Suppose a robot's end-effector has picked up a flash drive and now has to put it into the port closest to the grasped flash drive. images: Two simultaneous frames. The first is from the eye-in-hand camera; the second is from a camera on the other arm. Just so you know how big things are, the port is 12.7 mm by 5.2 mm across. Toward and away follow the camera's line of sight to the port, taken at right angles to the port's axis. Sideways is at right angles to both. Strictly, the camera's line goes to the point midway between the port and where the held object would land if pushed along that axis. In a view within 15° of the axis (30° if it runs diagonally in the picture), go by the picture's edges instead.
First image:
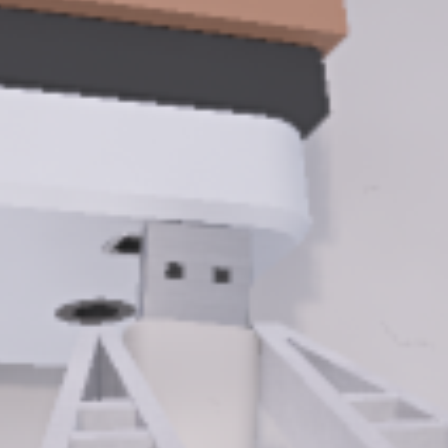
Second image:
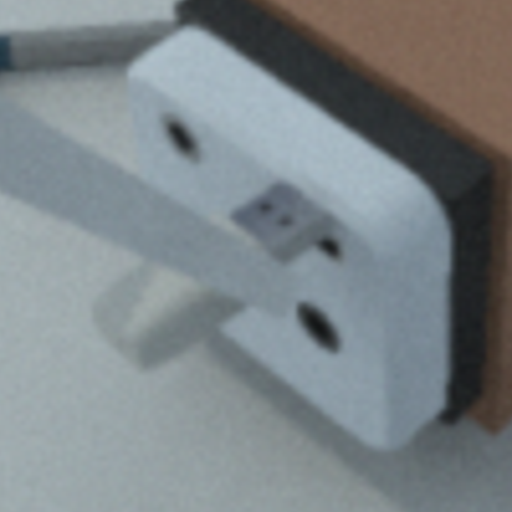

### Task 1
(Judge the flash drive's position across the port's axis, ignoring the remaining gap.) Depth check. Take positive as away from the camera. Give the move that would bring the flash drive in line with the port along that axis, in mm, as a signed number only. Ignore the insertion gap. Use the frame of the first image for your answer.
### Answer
+7.0
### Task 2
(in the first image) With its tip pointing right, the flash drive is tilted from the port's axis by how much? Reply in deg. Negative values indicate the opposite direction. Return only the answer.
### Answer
+7
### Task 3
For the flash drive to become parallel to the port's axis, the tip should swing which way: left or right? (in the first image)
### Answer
left
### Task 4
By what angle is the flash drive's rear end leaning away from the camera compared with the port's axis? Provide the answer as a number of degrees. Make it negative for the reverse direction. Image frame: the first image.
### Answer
+1
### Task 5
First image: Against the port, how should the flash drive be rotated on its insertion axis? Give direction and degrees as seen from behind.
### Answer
Clockwise 13°
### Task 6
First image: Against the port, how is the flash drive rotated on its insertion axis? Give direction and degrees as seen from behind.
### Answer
Anticlockwise 13°
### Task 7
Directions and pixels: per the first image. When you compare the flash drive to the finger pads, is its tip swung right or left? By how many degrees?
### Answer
7° right
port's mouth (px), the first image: (166, 247)
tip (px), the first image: (196, 230)
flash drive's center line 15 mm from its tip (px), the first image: (189, 360)
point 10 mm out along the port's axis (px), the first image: (171, 329)
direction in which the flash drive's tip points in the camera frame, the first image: [0.12, -0.91, 0.39]
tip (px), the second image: (308, 204)
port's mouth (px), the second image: (312, 233)
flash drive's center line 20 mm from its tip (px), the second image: (204, 277)
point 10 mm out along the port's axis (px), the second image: (266, 269)
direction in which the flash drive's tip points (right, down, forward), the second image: [0.74, -0.53, 0.42]
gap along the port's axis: 0.9 mm
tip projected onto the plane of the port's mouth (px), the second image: (312, 201)
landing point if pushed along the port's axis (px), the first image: (196, 223)
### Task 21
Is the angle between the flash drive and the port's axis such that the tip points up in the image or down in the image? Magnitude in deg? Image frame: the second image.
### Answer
3° down
